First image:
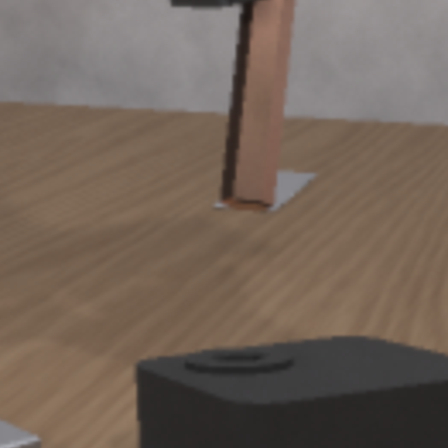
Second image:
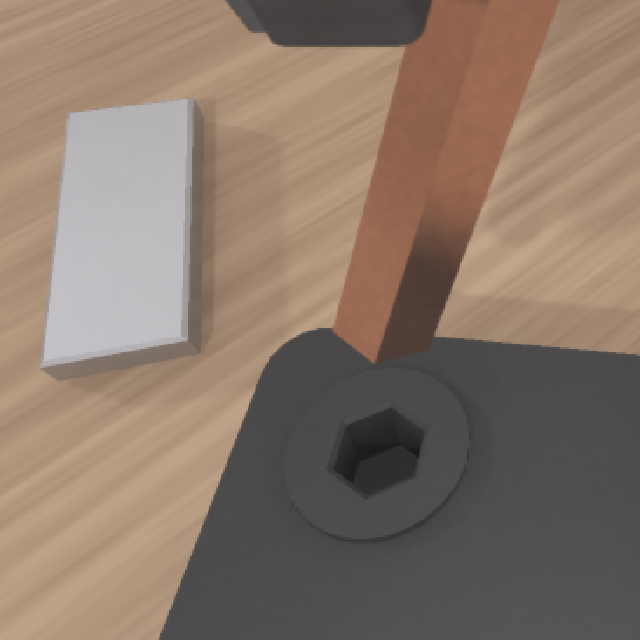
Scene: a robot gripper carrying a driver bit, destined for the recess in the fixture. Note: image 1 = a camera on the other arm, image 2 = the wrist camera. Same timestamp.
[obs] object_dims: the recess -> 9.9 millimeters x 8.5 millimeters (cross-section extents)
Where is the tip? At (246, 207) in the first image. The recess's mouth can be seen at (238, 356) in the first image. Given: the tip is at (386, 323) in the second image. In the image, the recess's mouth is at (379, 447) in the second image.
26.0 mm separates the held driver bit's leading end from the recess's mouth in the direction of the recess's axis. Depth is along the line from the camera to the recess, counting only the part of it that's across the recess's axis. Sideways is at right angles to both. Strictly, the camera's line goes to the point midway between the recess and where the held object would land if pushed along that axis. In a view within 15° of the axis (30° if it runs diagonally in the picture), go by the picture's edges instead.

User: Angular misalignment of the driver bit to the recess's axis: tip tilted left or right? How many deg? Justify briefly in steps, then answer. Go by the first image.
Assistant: Tip at (246, 207)
30 mm back along its center line: (264, 41)
If it were straight, that would be at (239, 33)
The difference has a component of 24.6 px right
At about 5.86 px/mm, that's 24.6 / 5.86 = 4.2 mm
Its tail end leans asin(4.2 / 30) = 8° that way, so its tip points left
So: 8 degrees left
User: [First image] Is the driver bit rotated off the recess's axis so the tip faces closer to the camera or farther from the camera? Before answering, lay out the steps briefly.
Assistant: If it were straight, the driver bit would be seen about 86° from end-on
It's seen about 100° from end-on
Its tail end leans 100 - 86 = 14° farther from the camera, so its tip points closer to the camera
So: closer
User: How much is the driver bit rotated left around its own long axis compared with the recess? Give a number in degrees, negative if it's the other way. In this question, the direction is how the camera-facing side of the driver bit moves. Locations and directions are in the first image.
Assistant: -1
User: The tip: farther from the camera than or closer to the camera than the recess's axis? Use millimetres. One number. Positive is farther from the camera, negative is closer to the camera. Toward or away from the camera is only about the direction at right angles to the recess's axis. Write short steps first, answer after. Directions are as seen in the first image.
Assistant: The first image: tip at (246, 207), recess at (238, 356)
The second image: tip at (386, 323), recess at (379, 447)
Let g be the gap along the axis, d the offset away from the first image's camera, and s the offset to the right in the first image
s ≈ 2.3 mm
In the first image it looks 25.9 mm out along the axis: 0.98 g + 0.18 d = 25.9
In the second image it looks 3.2 mm across the axis (right is positive): 0.83 d + 0.55 s = 3.2
Solving: g = 26.0 mm, d = 2.3 mm
So: 2.3
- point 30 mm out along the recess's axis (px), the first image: (231, 185)
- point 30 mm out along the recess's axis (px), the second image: (339, 304)
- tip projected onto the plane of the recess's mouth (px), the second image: (411, 442)
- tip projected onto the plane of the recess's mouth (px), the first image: (252, 353)
